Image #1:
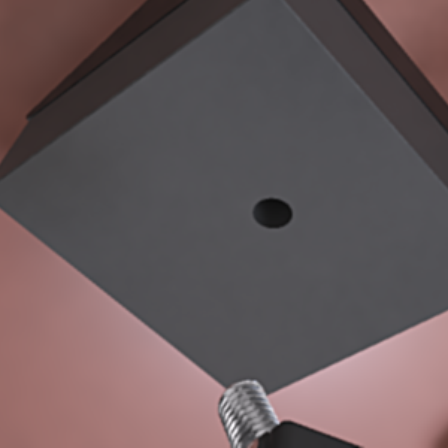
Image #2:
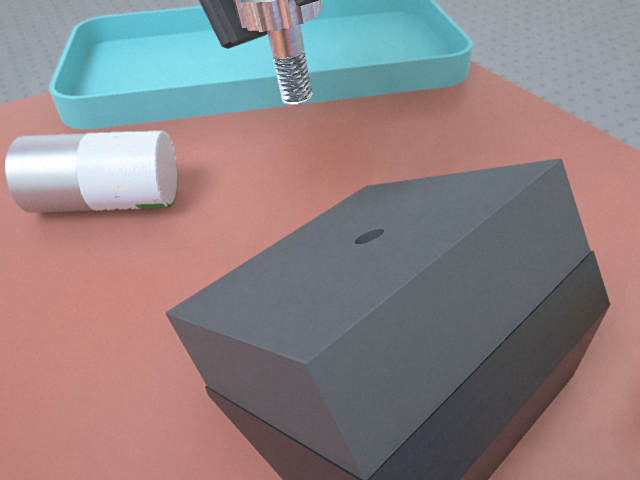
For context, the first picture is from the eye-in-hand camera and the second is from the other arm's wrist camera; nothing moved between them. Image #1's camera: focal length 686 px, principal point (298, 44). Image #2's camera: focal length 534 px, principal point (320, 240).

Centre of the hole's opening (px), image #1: (272, 213)
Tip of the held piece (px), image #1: (240, 400)
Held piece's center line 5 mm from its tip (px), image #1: (250, 423)
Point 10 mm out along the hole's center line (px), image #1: (268, 249)
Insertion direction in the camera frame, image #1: [0.04, -0.48, 0.88]
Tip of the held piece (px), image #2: (297, 97)
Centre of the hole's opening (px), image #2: (369, 236)
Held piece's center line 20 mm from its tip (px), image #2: (281, 16)
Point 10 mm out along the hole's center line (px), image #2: (354, 202)
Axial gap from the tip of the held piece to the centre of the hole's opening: 0.0400 m
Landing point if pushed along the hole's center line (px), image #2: (359, 238)
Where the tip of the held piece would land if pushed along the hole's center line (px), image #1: (263, 223)
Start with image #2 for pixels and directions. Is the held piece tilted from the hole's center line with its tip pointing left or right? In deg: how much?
Left, 11.9°
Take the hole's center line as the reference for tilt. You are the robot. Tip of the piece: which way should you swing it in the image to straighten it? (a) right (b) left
a
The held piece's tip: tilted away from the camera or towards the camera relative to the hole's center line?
Away
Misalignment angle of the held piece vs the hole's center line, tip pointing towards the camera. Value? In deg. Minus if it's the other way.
-25.6
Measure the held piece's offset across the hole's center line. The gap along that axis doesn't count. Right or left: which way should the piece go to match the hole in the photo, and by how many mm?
Right, 2.6 mm
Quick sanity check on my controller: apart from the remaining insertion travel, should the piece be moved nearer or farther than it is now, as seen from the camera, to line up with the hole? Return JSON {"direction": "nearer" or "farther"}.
{"direction": "nearer"}
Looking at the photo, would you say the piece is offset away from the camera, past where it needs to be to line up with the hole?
Yes
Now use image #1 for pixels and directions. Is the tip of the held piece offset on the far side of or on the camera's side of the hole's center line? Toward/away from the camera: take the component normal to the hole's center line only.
Far side
